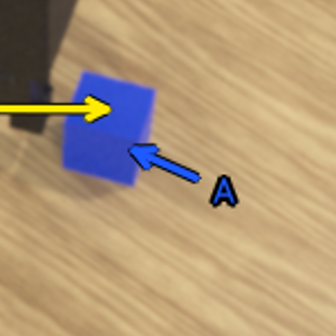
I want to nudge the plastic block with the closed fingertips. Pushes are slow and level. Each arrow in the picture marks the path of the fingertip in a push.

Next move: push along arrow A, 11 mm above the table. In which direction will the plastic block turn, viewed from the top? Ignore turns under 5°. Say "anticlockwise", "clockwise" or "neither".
neither
